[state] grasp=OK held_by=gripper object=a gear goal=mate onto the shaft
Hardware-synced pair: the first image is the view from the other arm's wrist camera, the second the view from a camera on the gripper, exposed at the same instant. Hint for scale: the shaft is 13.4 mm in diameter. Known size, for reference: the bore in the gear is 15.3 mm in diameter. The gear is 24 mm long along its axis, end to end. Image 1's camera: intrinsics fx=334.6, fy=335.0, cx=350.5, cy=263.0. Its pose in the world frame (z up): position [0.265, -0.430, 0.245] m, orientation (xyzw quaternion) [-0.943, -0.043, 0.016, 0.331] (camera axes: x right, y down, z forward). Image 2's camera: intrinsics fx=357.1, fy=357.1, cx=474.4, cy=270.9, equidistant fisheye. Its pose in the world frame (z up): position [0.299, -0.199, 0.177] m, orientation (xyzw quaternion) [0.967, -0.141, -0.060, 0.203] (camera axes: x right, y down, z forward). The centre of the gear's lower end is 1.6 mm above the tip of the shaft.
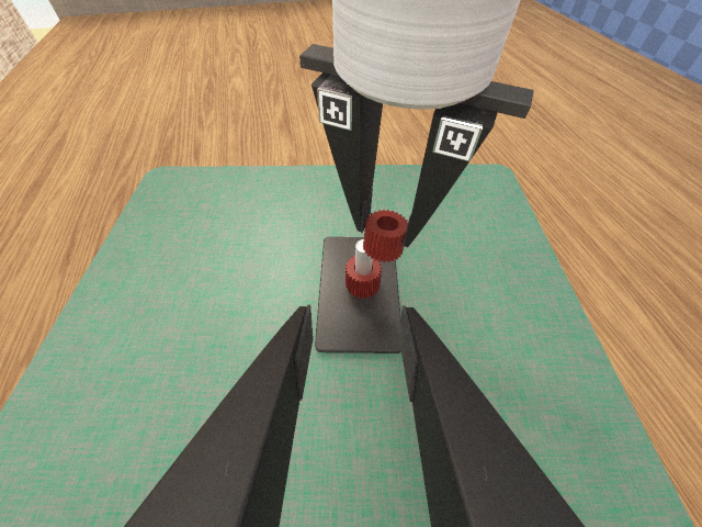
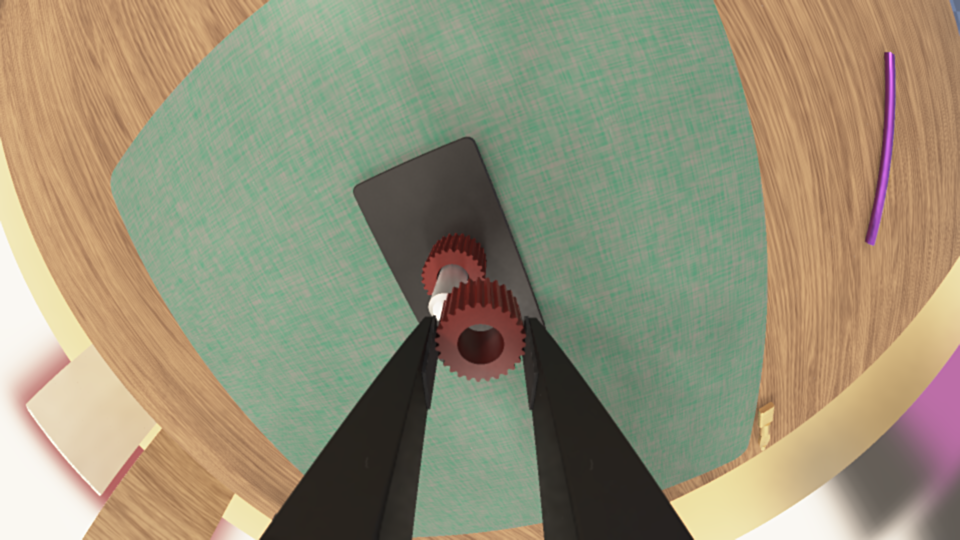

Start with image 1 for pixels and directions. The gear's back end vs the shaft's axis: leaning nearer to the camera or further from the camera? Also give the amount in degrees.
4 deg further
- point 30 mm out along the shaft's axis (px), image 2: (432, 358)

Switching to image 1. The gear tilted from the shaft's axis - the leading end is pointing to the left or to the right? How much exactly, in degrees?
4 deg left

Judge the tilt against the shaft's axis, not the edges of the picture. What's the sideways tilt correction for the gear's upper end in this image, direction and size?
Left, 4°
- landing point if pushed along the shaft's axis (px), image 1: (382, 249)
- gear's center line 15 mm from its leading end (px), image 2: (480, 332)
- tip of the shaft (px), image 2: (444, 310)
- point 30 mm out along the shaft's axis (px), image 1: (365, 214)
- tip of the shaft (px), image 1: (364, 244)
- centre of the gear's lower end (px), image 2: (480, 313)
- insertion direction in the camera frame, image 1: [0.00, 0.62, 0.78]

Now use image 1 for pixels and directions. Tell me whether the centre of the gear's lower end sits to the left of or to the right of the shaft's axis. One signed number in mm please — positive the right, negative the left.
14
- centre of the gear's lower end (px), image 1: (382, 247)
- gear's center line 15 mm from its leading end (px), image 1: (385, 232)
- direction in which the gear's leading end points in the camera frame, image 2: [0.01, -0.32, 0.95]
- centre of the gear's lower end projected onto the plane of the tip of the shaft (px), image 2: (480, 311)

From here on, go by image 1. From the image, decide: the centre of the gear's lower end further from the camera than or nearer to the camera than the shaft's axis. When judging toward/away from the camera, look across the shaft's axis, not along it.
nearer

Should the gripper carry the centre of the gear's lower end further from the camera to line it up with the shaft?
yes

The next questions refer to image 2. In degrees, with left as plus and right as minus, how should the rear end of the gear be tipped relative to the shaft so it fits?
+2°

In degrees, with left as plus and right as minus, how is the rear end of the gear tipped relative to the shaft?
-2°
